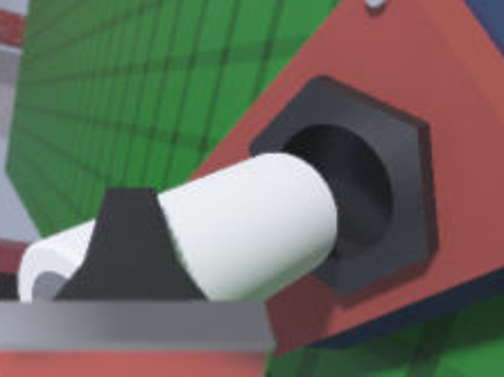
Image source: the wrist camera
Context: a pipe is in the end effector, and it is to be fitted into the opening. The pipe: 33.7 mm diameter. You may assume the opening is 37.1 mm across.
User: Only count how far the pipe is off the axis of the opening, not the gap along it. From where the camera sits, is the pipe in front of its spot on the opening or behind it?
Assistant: behind
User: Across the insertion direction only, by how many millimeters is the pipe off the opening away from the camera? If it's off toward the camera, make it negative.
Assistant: +8.5 mm
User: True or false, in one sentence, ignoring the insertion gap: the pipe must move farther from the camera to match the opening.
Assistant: False, it must not move farther from the camera.
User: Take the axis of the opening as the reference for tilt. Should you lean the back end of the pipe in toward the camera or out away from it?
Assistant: away
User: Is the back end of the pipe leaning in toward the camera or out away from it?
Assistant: toward
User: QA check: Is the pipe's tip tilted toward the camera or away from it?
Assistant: The tip is tilted 8.6° away from the camera.
